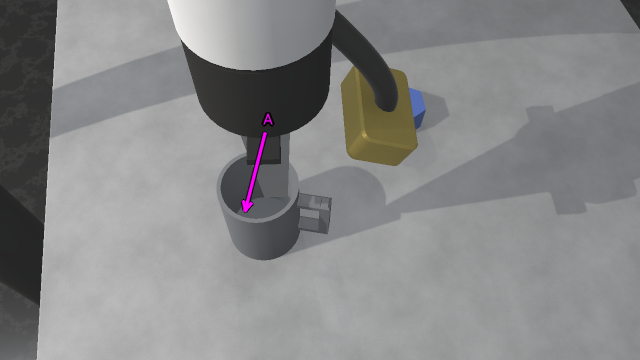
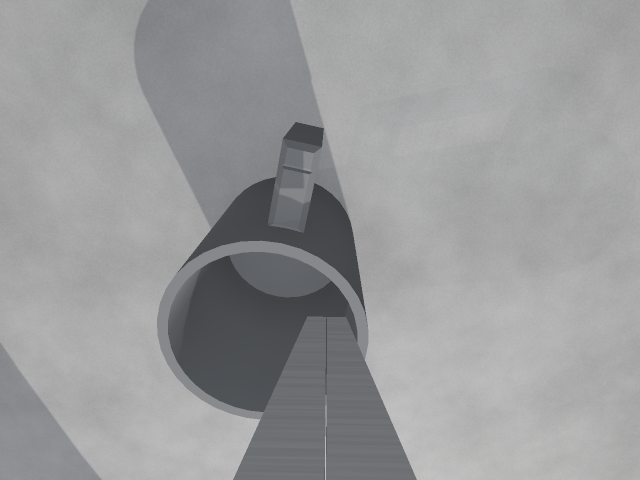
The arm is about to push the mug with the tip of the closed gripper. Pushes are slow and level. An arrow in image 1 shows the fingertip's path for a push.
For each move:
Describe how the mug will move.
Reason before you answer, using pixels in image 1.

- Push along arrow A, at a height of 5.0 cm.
Center of mass: (269, 211)
Path: (264, 133) to (245, 210)
Looking along the push, its line passes 1.9 cm right of the center of mass.
Pushing on the right turns it counterclockwise.
Answer: It slides, and turns counterclockwise by about 35° (seen from above).
